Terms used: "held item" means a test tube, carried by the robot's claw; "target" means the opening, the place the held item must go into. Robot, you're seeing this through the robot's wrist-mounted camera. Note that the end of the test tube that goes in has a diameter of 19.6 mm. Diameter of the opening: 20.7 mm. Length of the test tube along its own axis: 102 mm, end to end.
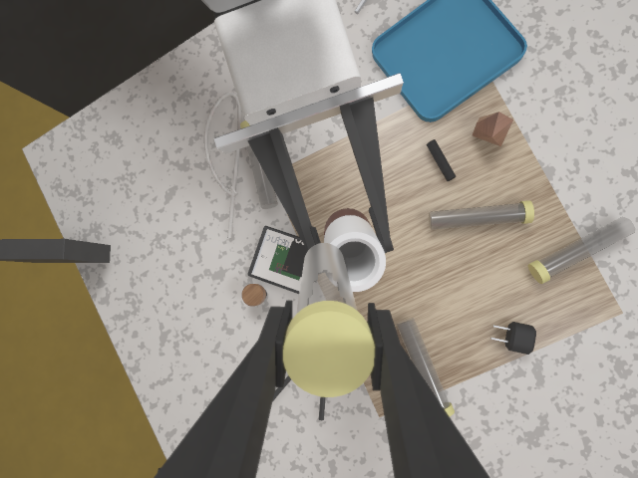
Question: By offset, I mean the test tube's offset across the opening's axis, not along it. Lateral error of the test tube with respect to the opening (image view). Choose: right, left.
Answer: Left

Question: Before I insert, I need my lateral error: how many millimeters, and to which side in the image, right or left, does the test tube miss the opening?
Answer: 14.9 mm, left

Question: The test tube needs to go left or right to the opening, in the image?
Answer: Right

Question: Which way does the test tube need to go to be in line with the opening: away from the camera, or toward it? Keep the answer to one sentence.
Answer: It needs to go away from the camera.

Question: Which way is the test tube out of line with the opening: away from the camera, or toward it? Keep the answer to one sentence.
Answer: It is out of line toward the camera.

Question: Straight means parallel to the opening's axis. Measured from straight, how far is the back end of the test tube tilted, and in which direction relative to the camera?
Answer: 3°, toward the camera
